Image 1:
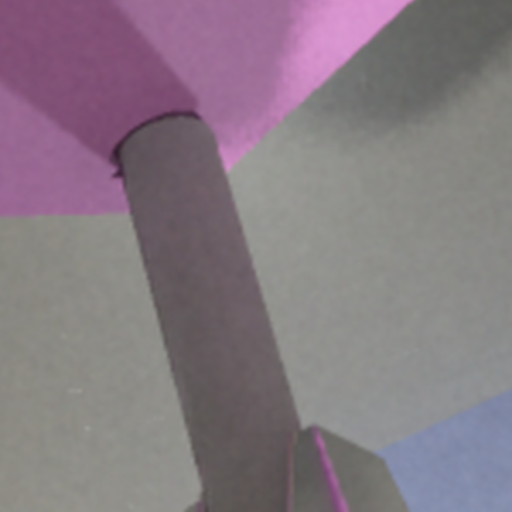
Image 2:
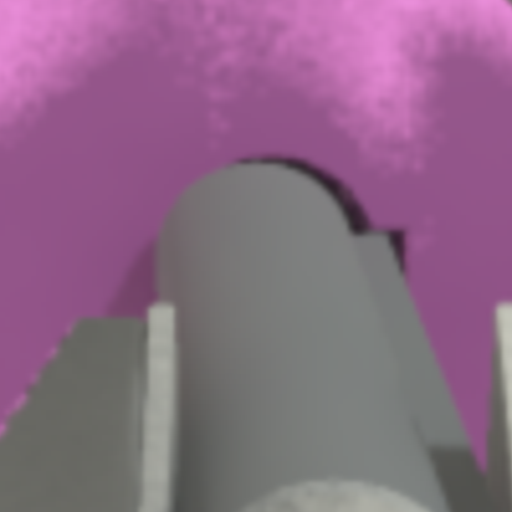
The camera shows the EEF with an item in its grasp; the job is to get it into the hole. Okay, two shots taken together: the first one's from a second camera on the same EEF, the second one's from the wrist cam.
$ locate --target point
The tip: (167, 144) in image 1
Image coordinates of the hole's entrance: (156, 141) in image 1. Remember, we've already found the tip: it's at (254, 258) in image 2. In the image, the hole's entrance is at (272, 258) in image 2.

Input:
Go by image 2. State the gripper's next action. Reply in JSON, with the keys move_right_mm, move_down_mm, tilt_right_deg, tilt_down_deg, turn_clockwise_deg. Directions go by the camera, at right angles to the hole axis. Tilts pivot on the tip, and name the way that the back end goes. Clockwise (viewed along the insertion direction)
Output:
{"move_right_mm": 1.3, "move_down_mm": 0.1, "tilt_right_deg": -2, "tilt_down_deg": -12, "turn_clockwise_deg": 0}
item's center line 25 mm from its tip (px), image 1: (213, 308)
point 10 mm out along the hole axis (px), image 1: (187, 204)
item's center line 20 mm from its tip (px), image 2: (271, 339)
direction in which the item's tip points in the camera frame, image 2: [-0.05, -0.27, 0.96]
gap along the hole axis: 0.0014 m
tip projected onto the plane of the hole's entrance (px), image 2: (253, 257)
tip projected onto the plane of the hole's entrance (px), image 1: (162, 135)
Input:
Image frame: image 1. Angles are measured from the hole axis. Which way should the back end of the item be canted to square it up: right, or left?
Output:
It should be canted right.
